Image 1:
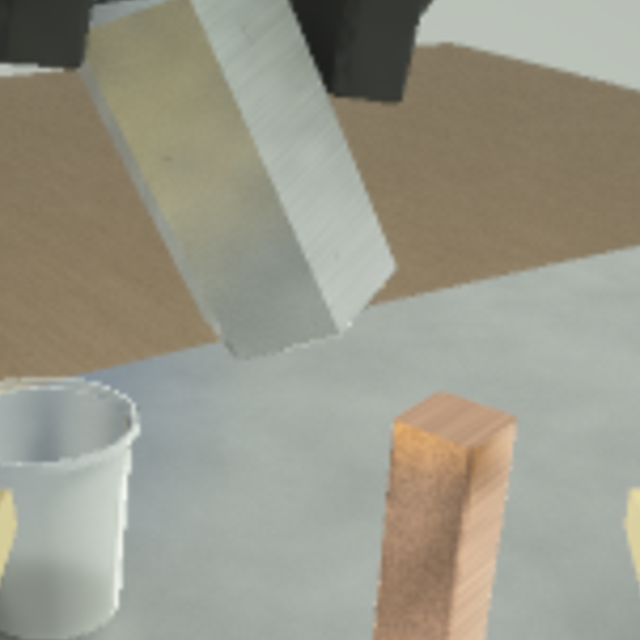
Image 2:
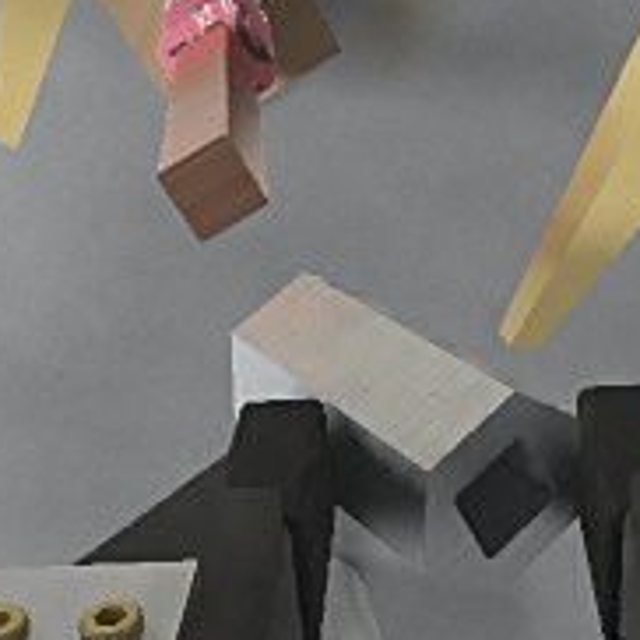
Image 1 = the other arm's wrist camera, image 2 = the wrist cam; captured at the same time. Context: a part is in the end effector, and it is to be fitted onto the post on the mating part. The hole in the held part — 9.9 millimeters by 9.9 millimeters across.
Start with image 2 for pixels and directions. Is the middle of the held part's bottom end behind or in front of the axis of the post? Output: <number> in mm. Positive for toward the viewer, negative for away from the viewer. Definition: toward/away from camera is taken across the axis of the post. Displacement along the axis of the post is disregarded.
-18.7

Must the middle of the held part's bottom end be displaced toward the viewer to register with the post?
yes

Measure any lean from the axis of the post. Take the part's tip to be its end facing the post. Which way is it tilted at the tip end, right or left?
left

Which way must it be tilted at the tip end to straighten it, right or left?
right

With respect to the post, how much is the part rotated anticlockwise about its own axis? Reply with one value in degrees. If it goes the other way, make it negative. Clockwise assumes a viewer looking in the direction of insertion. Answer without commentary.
-1

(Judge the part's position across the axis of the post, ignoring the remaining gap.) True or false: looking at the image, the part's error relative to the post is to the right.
True

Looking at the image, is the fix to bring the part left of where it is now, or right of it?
The fix is to bring it left.
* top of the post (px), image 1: (456, 418)
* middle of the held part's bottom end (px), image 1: (299, 296)
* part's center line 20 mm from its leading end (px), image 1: (226, 138)
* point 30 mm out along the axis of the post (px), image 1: (489, 124)
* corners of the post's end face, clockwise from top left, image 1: (391, 419), (440, 390), (519, 417), (473, 449)
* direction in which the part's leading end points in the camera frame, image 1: [0.33, 0.73, 0.60]
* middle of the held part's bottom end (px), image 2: (304, 359)
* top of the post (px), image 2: (213, 189)
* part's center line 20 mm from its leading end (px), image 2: (399, 424)
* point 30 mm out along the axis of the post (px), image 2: (210, 287)
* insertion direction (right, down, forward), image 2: [-0.14, -0.49, 0.86]
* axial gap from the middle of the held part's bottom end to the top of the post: 7.2 mm
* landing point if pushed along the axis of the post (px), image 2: (301, 334)
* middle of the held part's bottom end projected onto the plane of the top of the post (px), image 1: (295, 358)
